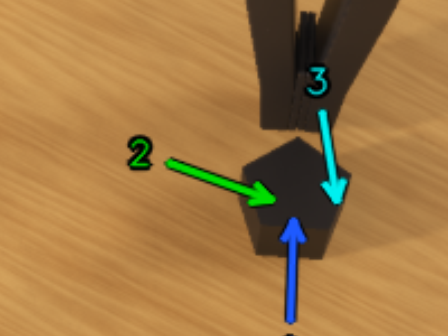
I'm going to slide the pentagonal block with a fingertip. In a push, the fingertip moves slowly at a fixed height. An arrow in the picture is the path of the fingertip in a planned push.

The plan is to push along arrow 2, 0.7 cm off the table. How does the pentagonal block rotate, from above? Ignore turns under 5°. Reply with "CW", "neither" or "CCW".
neither
